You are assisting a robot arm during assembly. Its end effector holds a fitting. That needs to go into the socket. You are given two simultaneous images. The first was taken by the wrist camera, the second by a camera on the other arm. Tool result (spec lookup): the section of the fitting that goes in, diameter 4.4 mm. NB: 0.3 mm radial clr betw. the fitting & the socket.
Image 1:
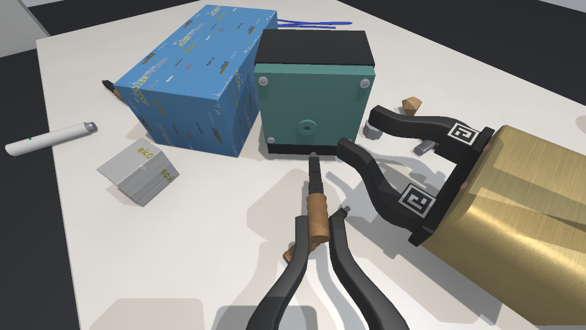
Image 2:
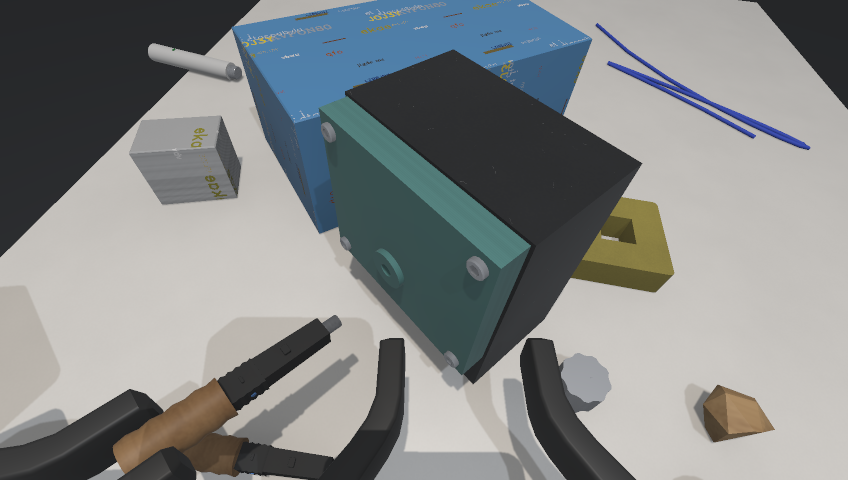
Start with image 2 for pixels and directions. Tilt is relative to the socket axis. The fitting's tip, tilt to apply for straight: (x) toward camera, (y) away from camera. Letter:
x
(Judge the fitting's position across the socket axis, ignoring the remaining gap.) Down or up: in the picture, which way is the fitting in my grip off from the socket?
down
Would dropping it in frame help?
No
